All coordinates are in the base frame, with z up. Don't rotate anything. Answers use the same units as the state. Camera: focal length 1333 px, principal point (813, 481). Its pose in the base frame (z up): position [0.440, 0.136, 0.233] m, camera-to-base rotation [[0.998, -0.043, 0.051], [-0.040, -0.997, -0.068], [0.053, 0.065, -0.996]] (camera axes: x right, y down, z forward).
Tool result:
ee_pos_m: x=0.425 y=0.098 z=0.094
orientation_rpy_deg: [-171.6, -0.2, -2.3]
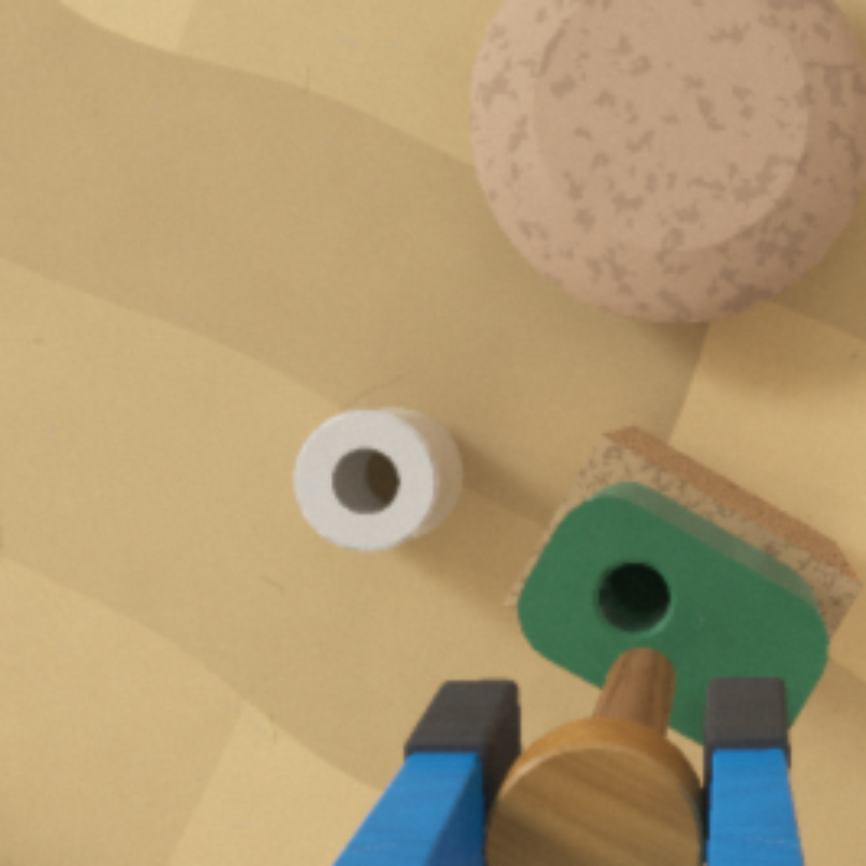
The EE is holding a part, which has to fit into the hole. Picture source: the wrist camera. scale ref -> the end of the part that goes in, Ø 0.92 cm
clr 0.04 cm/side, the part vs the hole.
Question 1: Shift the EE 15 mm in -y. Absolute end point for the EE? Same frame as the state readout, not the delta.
x=0.425 y=0.083 z=0.094
